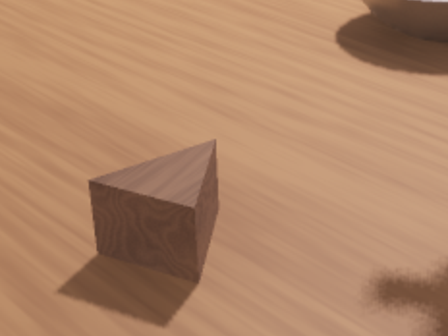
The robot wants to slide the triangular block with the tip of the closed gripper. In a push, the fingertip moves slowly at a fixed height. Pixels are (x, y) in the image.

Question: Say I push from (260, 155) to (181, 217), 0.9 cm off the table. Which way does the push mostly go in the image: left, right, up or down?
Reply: left

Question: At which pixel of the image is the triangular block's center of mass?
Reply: (169, 211)

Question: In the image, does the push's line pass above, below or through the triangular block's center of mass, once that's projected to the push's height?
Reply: Through it

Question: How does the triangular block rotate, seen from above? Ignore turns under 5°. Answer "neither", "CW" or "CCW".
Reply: neither
